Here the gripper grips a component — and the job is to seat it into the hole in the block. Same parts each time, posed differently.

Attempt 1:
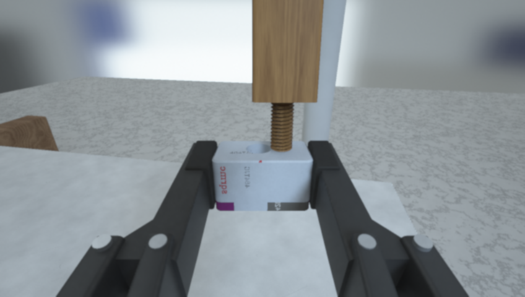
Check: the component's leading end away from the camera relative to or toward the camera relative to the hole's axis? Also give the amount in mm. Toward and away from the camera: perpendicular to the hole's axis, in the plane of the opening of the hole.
1.4 mm toward
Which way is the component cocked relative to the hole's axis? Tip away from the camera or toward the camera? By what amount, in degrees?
0 degrees
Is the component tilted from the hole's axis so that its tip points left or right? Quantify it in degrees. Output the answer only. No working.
0 degrees
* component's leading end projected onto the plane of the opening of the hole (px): (281, 149)

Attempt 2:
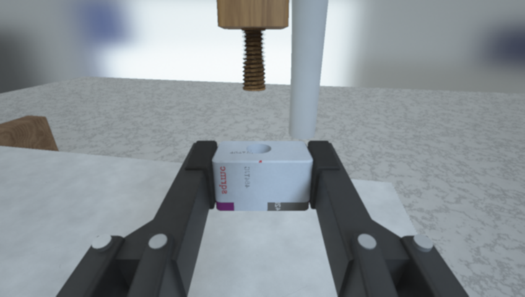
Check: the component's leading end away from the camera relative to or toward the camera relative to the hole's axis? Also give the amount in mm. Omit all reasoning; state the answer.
0.4 mm away
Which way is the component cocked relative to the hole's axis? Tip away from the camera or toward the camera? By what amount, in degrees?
0 degrees
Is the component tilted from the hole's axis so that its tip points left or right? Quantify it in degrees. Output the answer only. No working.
0 degrees
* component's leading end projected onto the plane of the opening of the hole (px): (254, 148)

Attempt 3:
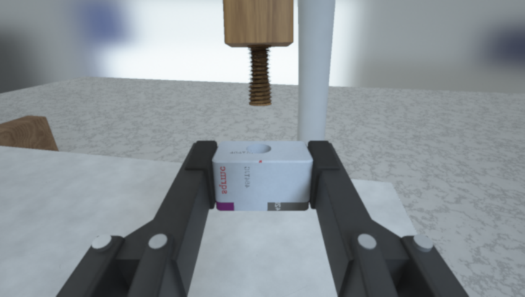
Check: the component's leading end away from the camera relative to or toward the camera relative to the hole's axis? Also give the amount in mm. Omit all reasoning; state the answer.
1.4 mm toward
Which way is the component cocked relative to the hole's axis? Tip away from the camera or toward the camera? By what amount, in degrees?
5 degrees toward
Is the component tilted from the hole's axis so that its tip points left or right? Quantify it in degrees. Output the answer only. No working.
1 degree right
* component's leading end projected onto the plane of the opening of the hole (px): (260, 149)

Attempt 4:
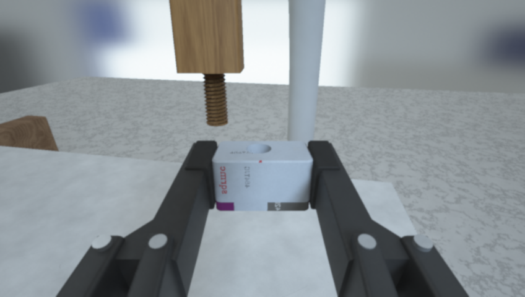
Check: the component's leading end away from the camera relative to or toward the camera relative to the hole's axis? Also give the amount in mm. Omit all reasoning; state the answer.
5.8 mm away
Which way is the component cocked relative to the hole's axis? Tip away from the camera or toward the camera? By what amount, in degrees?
0 degrees
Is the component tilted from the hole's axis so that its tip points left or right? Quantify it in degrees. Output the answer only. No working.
0 degrees
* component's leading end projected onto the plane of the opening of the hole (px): (219, 145)

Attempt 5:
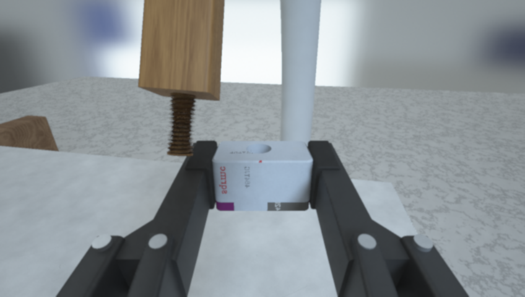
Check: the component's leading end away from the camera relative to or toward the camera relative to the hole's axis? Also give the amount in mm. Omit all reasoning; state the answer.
11.8 mm toward
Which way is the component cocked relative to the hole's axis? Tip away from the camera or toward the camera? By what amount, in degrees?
18 degrees toward
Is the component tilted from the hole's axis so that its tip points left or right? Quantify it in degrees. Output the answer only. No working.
8 degrees left
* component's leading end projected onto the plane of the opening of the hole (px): (181, 165)

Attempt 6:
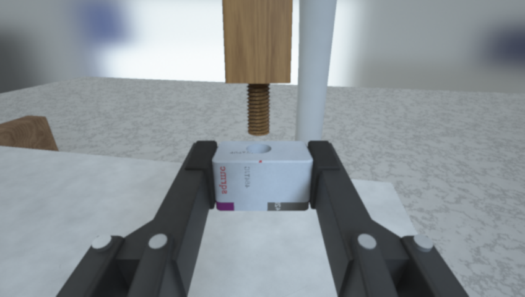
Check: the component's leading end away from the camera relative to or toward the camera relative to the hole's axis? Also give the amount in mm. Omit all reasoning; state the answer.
0.0 mm
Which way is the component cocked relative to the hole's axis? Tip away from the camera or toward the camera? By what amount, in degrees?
0 degrees
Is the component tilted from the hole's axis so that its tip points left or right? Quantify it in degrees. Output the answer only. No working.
0 degrees
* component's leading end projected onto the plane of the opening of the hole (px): (258, 148)
